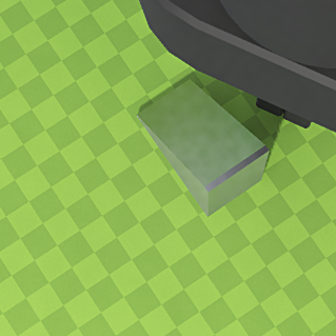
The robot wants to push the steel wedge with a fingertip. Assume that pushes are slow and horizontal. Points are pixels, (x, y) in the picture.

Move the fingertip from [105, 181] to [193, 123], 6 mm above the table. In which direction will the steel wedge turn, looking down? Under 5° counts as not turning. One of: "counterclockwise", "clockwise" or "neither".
clockwise
